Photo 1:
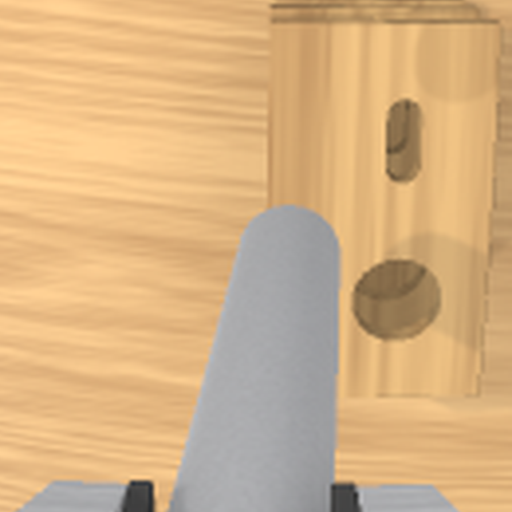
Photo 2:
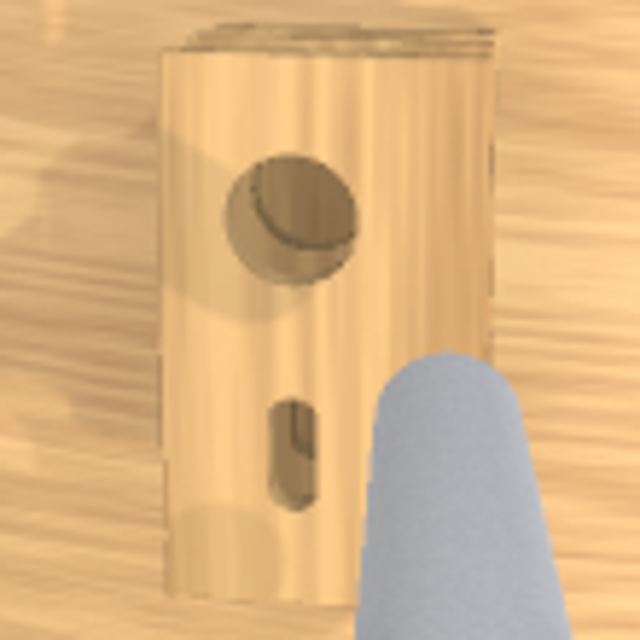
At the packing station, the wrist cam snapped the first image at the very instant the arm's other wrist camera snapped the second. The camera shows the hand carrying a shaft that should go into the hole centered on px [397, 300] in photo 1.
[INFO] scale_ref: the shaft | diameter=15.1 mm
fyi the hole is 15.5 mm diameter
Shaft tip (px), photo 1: (289, 252)
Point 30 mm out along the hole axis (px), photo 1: (418, 376)
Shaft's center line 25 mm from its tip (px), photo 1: (279, 324)
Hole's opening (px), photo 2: (291, 221)
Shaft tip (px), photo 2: (447, 422)
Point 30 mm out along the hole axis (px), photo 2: (247, 282)
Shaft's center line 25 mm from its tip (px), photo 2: (452, 502)
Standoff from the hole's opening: 21.3 mm
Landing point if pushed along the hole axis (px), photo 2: (456, 364)
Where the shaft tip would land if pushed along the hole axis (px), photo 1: (287, 210)
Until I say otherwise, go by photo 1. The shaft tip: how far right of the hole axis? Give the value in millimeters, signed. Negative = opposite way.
-15.5
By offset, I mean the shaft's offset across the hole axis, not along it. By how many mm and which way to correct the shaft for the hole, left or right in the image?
15.5 mm right
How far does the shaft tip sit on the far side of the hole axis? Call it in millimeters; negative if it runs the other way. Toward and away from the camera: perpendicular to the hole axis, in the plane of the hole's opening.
-19.8
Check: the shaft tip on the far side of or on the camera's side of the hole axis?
Camera's side
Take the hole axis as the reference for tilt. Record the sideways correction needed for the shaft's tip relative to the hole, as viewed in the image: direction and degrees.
Left, 3.9°
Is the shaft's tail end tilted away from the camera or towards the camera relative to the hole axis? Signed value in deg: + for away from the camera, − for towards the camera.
1.3
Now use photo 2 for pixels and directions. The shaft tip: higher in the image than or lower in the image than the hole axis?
Lower
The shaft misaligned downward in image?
Yes
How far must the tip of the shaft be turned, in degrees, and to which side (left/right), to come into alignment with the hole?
3.6 degrees, right
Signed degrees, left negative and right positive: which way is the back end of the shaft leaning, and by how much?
+3.6°
